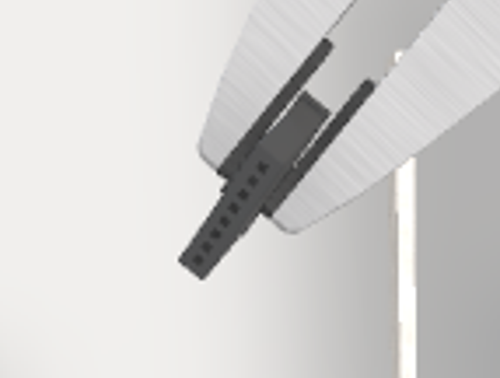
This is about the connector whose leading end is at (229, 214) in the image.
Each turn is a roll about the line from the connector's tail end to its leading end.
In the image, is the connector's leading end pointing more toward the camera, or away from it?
toward
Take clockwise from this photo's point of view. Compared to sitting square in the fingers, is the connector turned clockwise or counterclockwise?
counterclockwise
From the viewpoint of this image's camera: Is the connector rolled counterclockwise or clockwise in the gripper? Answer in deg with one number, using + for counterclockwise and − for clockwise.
3
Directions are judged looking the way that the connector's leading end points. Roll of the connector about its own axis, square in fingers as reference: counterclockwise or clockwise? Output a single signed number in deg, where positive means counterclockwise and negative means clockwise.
-3
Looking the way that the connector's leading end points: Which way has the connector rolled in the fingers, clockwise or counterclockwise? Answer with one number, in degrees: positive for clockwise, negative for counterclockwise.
3
